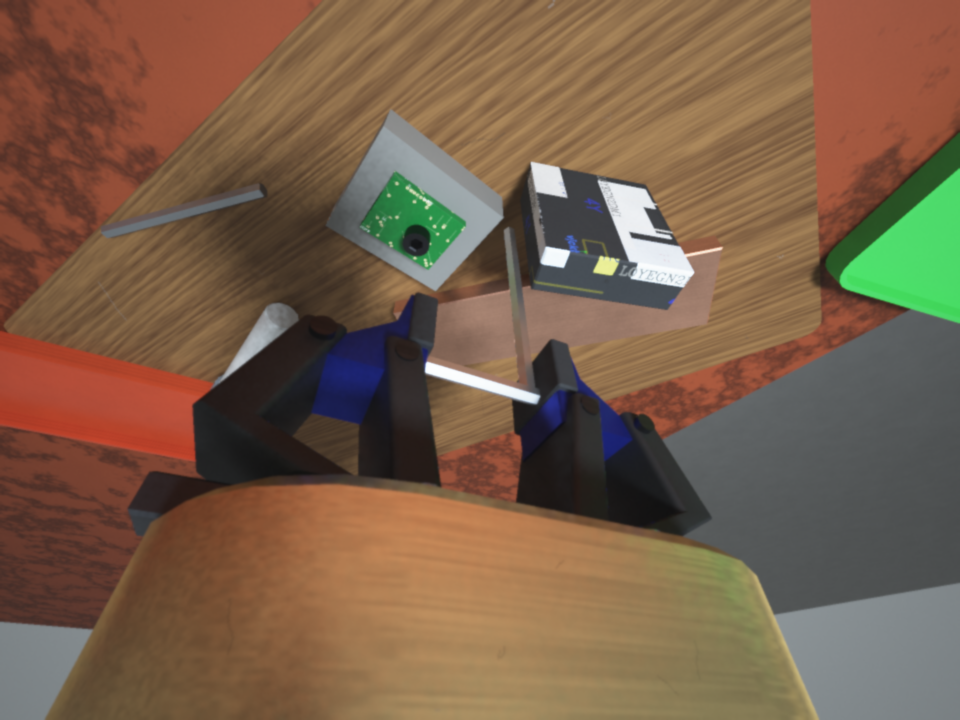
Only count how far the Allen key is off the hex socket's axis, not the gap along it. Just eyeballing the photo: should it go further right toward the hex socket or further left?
It should go further left.
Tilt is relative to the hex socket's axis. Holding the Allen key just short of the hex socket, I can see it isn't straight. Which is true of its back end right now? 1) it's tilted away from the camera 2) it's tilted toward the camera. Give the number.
2
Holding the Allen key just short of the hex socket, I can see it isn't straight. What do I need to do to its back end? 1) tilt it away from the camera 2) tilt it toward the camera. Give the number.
1
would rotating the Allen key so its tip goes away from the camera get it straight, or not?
no
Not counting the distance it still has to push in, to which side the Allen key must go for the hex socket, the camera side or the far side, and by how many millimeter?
To the far side, 8.8 mm.
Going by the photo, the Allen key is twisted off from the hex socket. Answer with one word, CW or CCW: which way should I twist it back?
CW
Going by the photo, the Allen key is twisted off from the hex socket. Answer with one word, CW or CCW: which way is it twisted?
CCW
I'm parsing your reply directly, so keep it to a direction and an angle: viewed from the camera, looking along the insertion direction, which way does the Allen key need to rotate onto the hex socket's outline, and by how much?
clockwise 14°
